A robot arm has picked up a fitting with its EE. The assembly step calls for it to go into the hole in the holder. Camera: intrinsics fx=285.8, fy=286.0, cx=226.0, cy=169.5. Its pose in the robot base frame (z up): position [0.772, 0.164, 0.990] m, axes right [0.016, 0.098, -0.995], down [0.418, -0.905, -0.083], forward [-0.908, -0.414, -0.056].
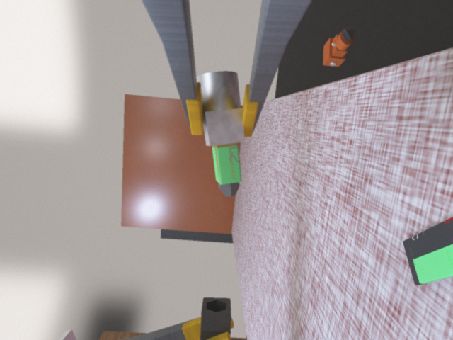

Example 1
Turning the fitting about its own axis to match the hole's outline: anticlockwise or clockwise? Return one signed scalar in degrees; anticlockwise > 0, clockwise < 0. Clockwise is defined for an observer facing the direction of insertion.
-8
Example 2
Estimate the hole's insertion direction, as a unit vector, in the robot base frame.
[0.35, -0.93, -0.05]
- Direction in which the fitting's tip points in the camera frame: [0.11, 0.99, 0.11]
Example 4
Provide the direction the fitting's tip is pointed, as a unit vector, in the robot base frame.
[0.31, -0.93, -0.20]
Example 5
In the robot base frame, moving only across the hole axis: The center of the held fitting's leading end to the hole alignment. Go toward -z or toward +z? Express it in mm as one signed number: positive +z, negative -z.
5.4
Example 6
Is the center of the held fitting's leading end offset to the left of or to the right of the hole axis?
Right
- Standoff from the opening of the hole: 62.7 mm
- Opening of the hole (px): [216, 305]
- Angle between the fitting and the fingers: 61°
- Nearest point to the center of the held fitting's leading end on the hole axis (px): [220, 195]
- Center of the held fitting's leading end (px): [230, 195]
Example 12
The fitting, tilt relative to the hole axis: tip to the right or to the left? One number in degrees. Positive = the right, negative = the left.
8
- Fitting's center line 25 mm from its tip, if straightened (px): [231, 149]
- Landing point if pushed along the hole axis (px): [226, 305]
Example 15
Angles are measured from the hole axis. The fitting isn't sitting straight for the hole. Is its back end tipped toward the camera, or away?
Toward
